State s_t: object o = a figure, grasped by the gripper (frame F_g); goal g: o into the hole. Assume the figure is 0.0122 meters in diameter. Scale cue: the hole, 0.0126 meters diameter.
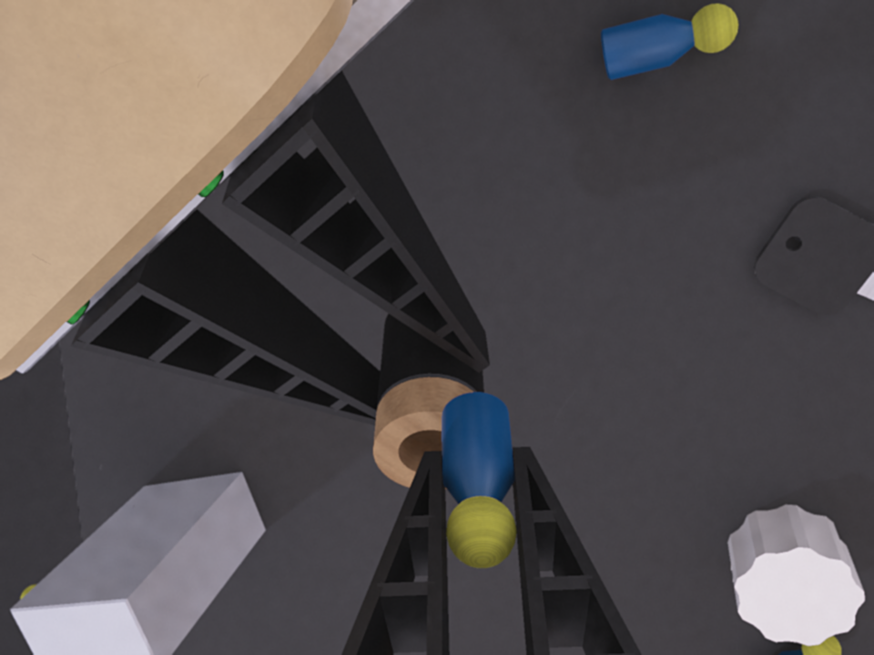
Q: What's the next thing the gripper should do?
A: Move the figure 8.4 mm left and 11.8 mm away from the camera. Then slide it straight in.
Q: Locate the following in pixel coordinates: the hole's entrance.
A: [430, 452]
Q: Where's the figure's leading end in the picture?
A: [475, 414]
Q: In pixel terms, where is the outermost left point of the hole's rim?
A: [398, 453]
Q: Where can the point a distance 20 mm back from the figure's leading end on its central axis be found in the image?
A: [479, 502]
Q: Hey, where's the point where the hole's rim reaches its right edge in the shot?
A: [463, 452]
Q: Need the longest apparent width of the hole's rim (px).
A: 65
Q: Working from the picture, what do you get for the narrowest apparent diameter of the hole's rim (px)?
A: 44
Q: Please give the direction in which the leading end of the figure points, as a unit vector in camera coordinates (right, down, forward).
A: [0.00, -0.63, 0.78]
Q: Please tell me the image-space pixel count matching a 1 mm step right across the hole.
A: 5.2
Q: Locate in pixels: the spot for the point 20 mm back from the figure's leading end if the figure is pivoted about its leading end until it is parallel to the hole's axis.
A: [479, 501]
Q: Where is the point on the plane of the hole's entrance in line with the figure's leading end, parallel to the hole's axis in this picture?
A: [474, 407]
